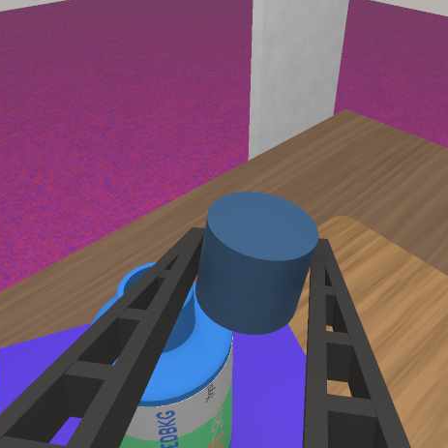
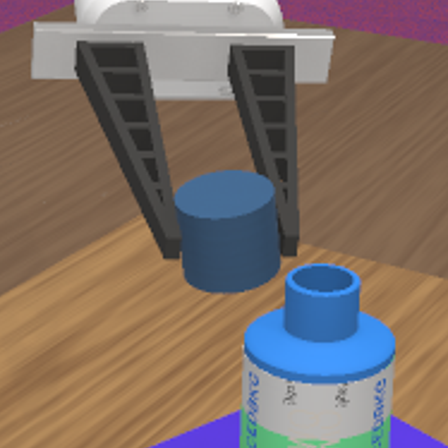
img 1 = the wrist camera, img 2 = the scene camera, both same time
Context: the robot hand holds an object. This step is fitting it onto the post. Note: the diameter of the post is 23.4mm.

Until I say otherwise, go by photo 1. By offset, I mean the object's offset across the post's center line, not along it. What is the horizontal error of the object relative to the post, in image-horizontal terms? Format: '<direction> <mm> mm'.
right 27.0 mm

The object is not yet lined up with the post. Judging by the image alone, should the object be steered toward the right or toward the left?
Toward the left

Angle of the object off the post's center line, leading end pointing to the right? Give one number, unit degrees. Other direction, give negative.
-9

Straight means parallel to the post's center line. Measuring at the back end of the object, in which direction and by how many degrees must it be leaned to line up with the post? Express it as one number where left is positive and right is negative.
+9°

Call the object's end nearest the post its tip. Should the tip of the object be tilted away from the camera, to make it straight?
Yes

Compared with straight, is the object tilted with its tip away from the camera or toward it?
It's tilted with its tip toward the camera.

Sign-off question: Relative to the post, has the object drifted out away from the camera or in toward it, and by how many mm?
In toward the camera, 9.2 mm

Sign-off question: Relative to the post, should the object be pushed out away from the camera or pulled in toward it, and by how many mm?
Out away from the camera, 9.2 mm
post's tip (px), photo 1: (155, 288)
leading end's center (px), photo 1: (246, 294)
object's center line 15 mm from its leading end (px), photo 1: (255, 254)
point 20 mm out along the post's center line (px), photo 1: (149, 239)
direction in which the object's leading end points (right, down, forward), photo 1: [-0.17, 0.86, 0.48]
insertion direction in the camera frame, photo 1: [-0.02, 0.84, 0.54]
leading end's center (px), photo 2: (232, 268)
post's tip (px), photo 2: (323, 278)
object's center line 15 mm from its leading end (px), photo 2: (227, 225)
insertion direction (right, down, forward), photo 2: [-0.06, 0.95, 0.29]
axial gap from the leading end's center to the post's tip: 4.6 mm
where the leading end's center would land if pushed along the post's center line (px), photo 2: (231, 281)
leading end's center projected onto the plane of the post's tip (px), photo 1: (245, 304)
